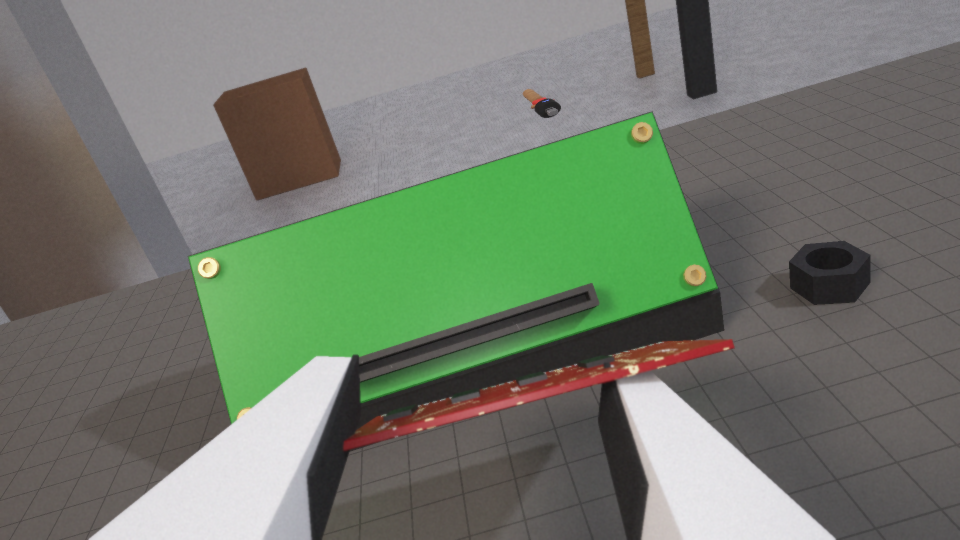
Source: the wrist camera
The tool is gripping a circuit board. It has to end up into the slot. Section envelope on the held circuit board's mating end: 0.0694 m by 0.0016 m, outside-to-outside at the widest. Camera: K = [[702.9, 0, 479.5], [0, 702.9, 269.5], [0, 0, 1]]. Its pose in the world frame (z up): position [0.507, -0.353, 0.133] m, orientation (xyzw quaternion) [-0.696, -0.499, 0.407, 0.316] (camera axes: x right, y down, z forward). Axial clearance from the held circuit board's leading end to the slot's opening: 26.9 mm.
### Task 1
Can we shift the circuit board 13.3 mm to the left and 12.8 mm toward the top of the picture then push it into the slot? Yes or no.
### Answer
No. Swing the circuit board's back end 2° toward the top of the picture, pivoting on its leading end. Turn it 3° anticlockwise, as seen from its back end. Then make that move, and guide it straight in.
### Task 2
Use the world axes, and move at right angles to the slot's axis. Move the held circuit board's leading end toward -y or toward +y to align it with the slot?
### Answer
-y
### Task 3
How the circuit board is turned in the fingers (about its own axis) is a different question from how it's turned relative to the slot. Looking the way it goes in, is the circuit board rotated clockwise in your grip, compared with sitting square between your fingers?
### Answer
No
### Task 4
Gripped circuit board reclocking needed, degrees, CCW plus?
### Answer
-16°
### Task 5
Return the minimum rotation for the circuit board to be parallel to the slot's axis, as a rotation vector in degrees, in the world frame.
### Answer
[0, -3, 0]
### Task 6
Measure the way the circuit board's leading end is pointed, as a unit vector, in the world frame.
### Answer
[-0.83, 0.00, -0.56]
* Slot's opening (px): [468, 334]
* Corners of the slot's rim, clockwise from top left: [347, 368], [585, 292], [588, 300], [350, 376]
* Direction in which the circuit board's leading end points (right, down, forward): [0.00, 0.11, 0.99]
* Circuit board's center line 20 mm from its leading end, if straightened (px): [525, 382]
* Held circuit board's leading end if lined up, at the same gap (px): [465, 327]
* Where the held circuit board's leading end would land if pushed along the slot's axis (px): [517, 381]
